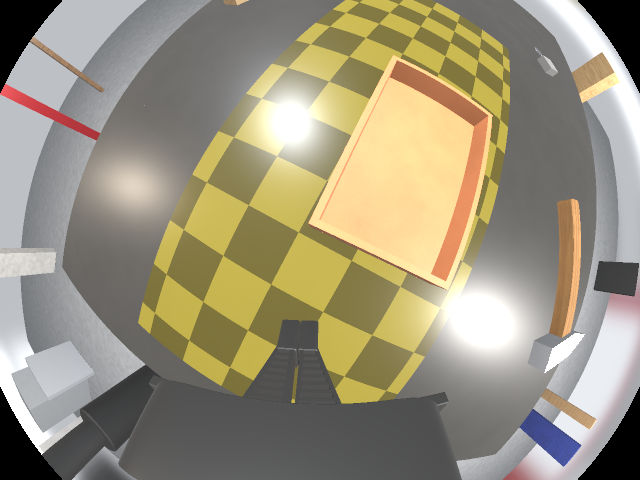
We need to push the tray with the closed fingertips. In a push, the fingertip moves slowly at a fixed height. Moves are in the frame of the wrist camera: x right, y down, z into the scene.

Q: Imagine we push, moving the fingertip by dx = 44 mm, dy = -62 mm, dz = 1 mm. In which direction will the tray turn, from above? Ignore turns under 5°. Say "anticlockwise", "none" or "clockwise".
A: none

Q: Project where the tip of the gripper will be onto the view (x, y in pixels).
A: (376, 224)

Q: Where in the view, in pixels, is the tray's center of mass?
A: (416, 160)

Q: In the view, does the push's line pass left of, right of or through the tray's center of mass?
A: Through it
